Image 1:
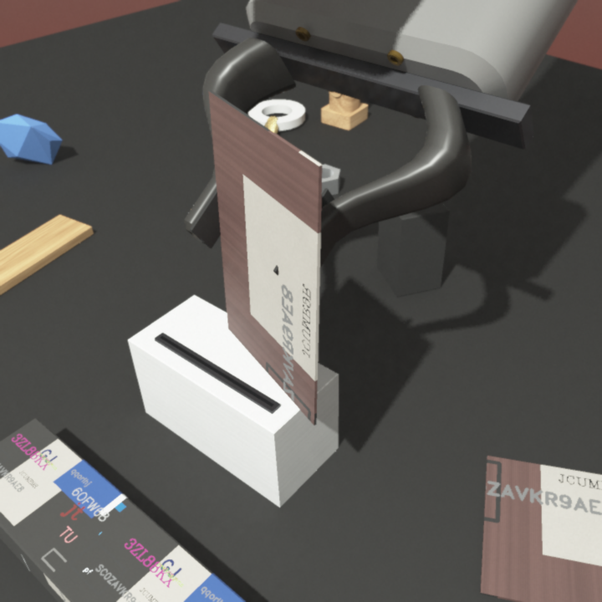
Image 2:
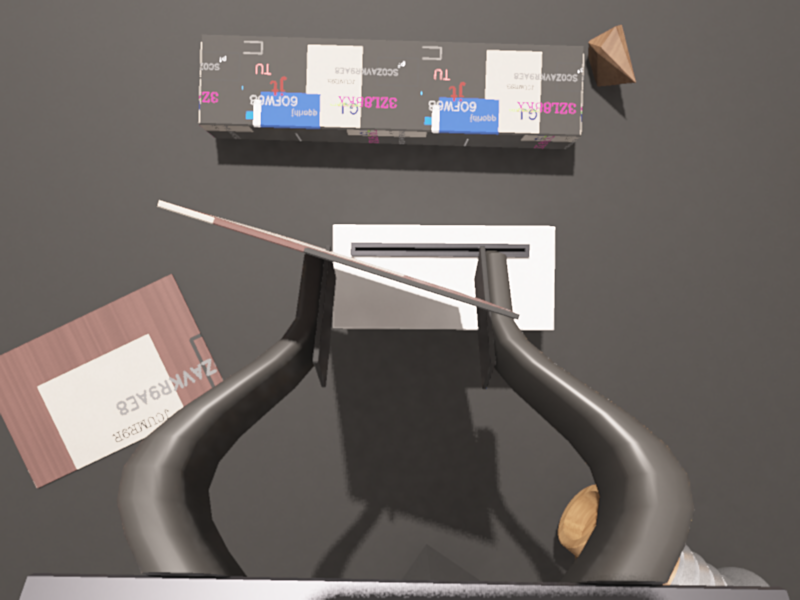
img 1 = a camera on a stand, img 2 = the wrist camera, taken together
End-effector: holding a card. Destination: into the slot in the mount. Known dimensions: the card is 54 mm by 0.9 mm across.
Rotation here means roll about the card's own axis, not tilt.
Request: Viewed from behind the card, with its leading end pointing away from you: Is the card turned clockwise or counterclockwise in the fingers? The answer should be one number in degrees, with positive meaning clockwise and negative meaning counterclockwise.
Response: 17
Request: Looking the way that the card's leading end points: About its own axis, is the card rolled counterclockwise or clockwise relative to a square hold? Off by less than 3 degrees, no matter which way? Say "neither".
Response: Clockwise
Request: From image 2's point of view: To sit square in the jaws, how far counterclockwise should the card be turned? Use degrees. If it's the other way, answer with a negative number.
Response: 17
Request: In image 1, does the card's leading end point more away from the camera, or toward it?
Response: Away
